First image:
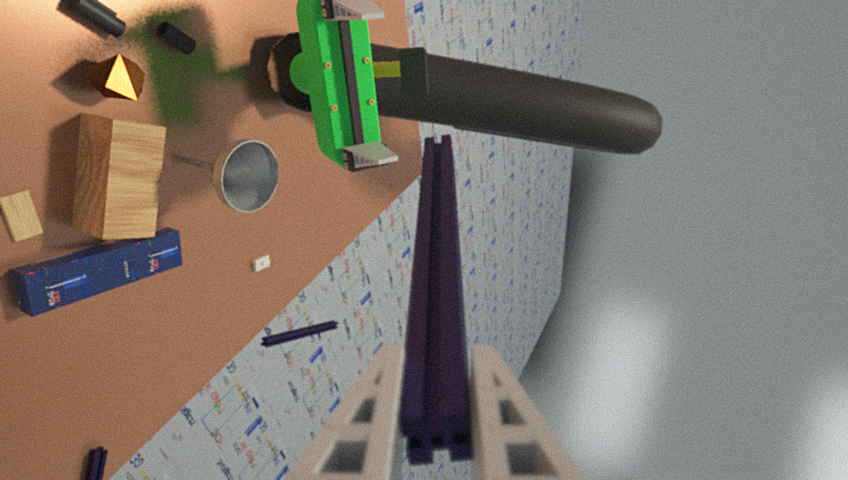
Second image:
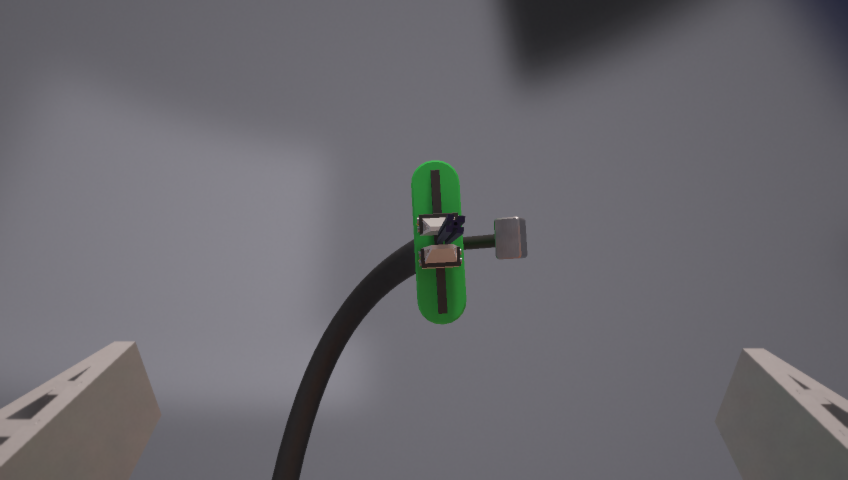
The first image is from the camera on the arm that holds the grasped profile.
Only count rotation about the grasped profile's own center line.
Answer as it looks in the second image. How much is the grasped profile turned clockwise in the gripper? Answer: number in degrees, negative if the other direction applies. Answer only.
9
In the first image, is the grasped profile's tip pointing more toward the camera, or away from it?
Away
